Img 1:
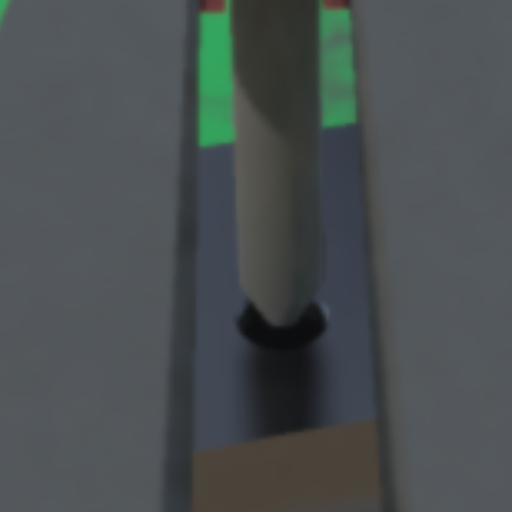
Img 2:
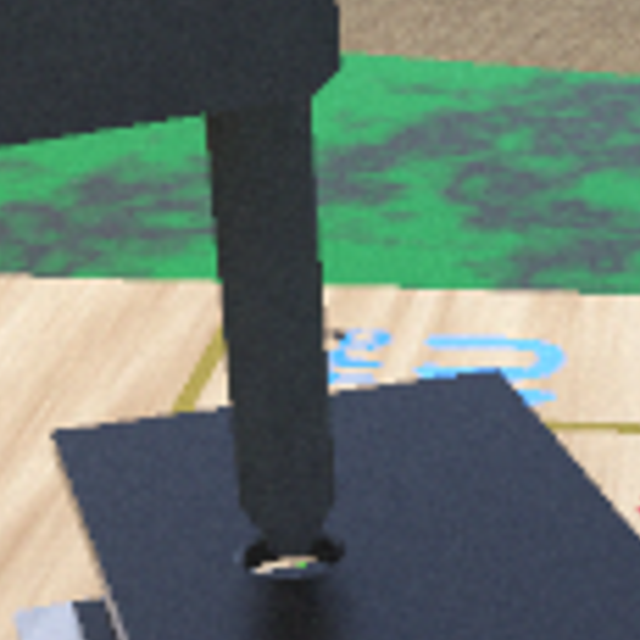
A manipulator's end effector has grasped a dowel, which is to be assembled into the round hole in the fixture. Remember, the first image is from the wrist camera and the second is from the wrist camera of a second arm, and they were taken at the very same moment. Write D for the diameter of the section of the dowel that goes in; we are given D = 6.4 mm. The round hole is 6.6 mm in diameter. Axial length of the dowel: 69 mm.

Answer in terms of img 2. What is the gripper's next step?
It's lined up and straight, so guide it straight in.
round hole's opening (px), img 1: (282, 318)
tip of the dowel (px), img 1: (282, 316)
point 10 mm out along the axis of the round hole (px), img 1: (279, 213)
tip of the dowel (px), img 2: (291, 550)
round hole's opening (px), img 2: (291, 552)
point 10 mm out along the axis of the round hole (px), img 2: (281, 414)
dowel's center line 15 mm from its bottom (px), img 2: (275, 339)
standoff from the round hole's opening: 0 mm
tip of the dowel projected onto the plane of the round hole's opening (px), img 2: (291, 552)
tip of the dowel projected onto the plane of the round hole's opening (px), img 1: (282, 317)

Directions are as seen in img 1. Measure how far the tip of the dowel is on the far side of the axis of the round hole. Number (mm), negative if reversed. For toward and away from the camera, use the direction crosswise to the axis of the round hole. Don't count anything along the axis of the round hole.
0
